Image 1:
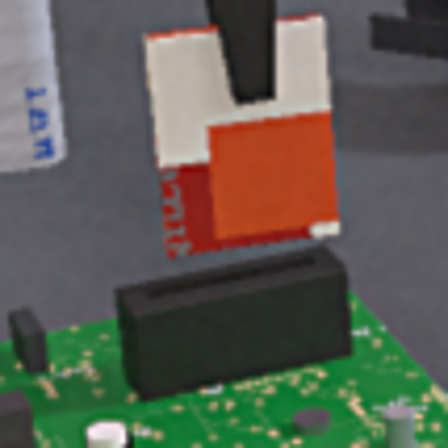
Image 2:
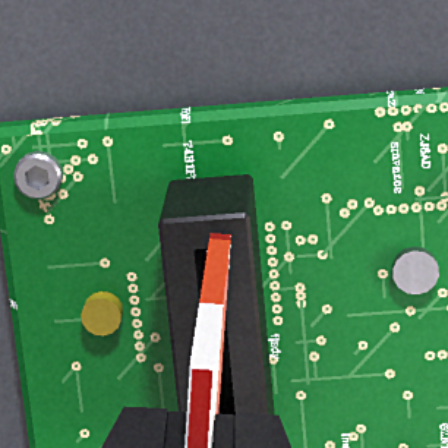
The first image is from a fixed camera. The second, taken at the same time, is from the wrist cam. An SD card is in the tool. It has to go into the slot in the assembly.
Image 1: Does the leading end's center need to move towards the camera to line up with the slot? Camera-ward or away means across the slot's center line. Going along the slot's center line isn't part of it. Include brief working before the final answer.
Image 1: leading end at (253, 243), slot at (231, 277)
Image 2: leading end at (213, 343), slot at (217, 357)
Let g be the gap along the axis, d the offset away from image 1's camera, and s the offset to the right in image 1
s ≈ 3.5 mm
In image 1 it looks 4.5 mm out along the axis: 0.91 g + 0.42 d = 4.5
In image 2 it looks -0.6 mm across the axis (right is positive): -1.0 d + 0.08 s = -0.6
Solving: g = 4.5 mm, d = 0.9 mm
So: Yes

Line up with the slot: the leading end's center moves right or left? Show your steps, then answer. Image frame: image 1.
Leading end at (253, 243), slot at (231, 277)
Gap along the axis ≈ 4.5 mm
Pushed straight in, it lands at (256, 272)
Its miss has a component of 25.1 px right
Scale that way ≈ 7.2 px/mm
Offset = 25.1 / 7.2 = 3.5 mm
So: Left

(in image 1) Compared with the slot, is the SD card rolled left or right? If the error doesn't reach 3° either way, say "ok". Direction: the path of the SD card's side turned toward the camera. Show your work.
Across its leading end, its midline runs from (167, 255) to (338, 231)
Matched to the slot, that would run from (170, 260) to (334, 226)
So it's rolled about 9° left
So: Left

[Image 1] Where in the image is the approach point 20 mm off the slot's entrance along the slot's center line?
(218, 145)

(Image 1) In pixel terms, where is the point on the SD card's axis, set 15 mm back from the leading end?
(244, 143)

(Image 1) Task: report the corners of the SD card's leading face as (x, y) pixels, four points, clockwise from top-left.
(166, 252), (336, 228), (339, 234), (168, 258)

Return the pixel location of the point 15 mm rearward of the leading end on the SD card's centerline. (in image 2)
(205, 408)

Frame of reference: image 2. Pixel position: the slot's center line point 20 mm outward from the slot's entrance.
(207, 445)

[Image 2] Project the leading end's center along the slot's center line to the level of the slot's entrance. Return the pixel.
(215, 325)

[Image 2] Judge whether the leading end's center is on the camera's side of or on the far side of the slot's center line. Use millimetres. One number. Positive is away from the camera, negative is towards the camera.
-3.5

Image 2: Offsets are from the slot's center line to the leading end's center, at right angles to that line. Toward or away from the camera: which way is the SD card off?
Toward the camera
